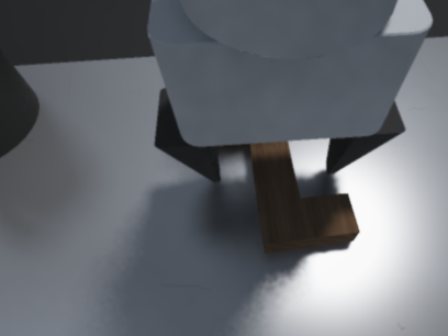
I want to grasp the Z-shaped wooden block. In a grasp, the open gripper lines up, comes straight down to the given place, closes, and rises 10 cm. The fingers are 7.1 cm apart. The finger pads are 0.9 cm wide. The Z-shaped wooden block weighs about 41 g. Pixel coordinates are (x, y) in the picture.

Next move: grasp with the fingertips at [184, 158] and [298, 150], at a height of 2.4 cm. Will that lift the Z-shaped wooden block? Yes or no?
No
